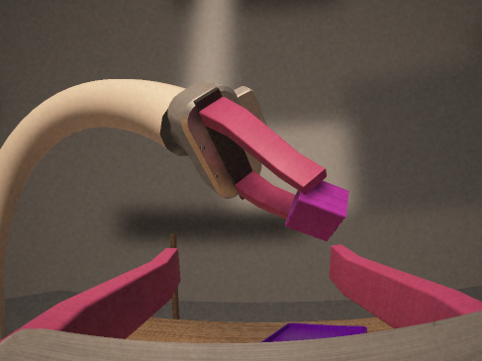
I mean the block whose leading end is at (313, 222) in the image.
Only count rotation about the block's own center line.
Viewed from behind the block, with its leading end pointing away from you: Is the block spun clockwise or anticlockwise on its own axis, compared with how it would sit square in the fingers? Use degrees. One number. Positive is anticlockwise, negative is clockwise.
27.4
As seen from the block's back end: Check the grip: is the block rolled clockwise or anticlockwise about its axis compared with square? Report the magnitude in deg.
Anticlockwise, 27.4°
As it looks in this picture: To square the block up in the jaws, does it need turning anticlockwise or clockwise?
Anticlockwise
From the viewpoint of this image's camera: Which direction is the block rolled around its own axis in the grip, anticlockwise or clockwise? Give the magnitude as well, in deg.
Clockwise, 27.4°
